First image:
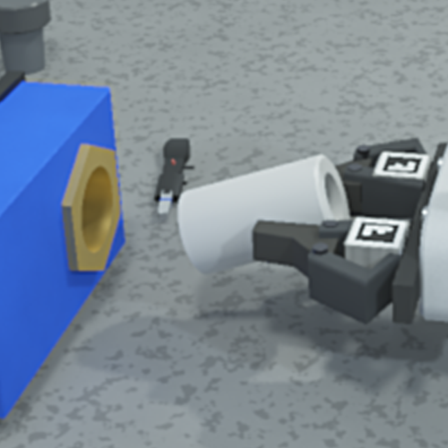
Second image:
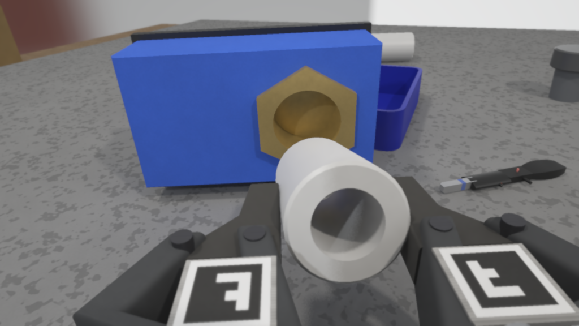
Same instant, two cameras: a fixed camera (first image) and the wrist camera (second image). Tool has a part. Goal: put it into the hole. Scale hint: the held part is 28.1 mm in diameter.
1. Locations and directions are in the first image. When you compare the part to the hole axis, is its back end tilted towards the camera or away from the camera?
Towards
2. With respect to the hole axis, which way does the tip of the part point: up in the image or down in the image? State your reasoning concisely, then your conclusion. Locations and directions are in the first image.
Tip at [197, 232]
30 mm back along its center line: [281, 210]
If it were straight, that would be at [286, 240]
The difference has a component of 28.8 px up in the image
At about 3.11 px/mm, that's 28.8 / 3.11 = 9.3 mm
Its back end leans asin(9.3 / 30) = 18° that way, so its tip points down in the image
Final answer: Down
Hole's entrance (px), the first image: [97, 209]
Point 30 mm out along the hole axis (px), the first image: [184, 216]
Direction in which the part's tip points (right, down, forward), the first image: [-0.93, 0.25, 0.27]
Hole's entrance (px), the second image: [307, 123]
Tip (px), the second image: [316, 178]
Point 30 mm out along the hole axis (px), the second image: [313, 157]
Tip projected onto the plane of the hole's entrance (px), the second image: [308, 136]
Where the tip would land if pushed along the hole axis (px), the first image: [99, 224]
